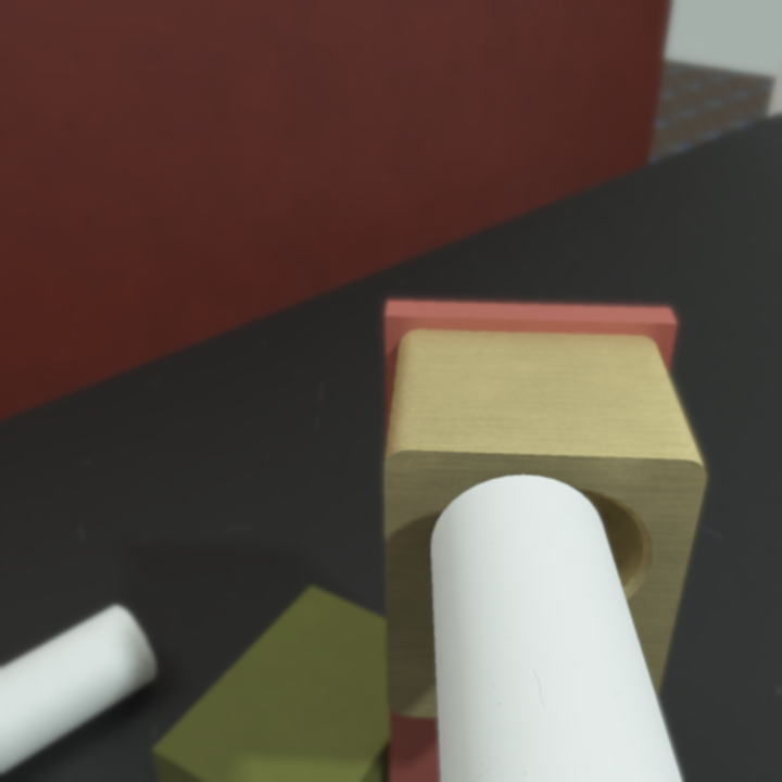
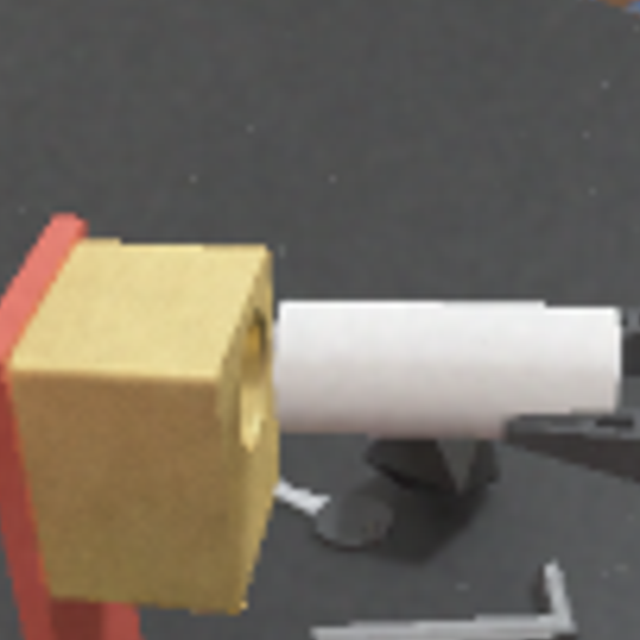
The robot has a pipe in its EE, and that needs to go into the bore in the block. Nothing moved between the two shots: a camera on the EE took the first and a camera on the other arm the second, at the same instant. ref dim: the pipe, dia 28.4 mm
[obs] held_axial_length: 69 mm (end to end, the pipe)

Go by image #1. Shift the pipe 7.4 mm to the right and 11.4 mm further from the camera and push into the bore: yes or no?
No. Swing the pipe's tail end 3.4 degrees to the left, pivoting on its tip. Then make that move, and push it straight in.
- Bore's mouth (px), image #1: (562, 558)
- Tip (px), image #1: (517, 546)
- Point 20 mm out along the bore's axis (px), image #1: (574, 644)
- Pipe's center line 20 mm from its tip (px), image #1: (532, 635)
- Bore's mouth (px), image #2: (254, 378)
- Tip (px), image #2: (283, 366)
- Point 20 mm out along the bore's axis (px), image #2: (344, 384)
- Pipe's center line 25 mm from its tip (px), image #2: (402, 368)
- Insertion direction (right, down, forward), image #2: [-0.99, -0.10, 0.11]
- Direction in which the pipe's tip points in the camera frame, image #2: [-1.00, -0.04, 0.09]
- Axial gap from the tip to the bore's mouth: 8.7 mm
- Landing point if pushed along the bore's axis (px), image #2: (243, 363)
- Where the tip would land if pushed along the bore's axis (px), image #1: (514, 512)
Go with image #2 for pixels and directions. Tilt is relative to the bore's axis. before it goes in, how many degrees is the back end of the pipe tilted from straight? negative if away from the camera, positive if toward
-1.7°
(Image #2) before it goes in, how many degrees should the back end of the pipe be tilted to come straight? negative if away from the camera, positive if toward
+1.7°
